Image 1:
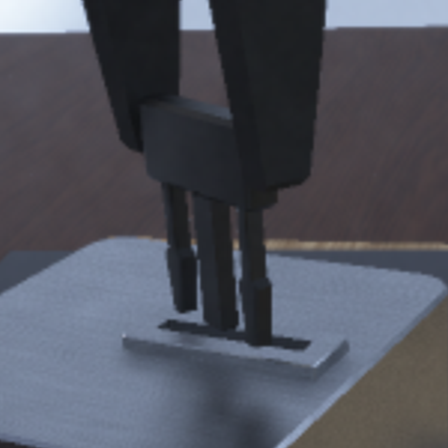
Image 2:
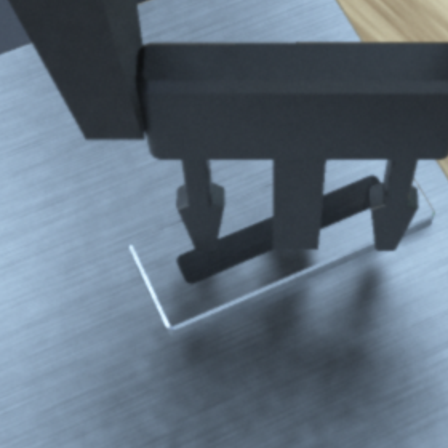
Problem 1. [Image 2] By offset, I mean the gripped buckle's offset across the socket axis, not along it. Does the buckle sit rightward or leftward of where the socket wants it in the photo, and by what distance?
Rightward, 1.8 mm
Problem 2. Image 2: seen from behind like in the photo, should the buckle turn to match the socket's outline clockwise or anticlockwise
anticlockwise
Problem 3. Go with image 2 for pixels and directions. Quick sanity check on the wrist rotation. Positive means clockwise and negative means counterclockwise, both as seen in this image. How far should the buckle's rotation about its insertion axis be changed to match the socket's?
-26°
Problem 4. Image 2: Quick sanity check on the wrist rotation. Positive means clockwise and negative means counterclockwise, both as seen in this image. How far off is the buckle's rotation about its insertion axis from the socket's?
26°
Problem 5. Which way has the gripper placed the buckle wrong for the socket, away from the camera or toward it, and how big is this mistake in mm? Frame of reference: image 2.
Toward the camera, 3.2 mm.
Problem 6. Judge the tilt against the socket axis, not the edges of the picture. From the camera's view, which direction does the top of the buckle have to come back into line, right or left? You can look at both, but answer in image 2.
Right
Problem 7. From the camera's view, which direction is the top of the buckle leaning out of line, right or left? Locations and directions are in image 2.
Left
